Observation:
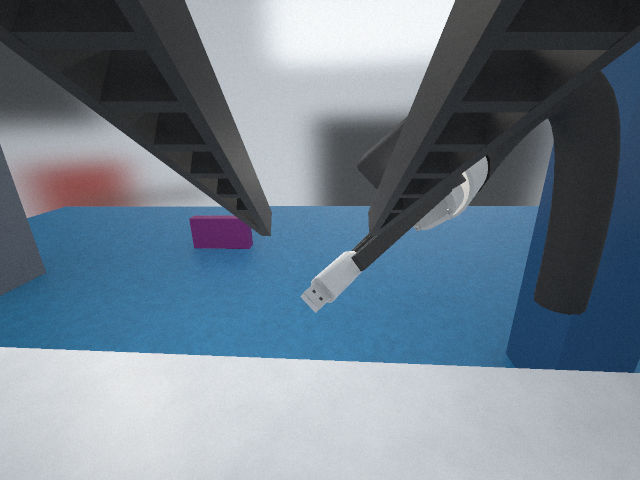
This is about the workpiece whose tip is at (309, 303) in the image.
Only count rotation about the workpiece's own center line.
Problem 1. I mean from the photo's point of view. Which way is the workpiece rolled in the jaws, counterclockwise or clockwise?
counterclockwise

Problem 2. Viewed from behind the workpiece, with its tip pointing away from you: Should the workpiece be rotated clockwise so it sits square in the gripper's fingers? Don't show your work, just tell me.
no

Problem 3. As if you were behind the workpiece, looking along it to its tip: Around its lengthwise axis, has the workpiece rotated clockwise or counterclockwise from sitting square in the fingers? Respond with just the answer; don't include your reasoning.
clockwise

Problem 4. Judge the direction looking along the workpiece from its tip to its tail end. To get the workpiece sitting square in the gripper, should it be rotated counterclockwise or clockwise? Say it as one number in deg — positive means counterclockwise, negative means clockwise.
-12
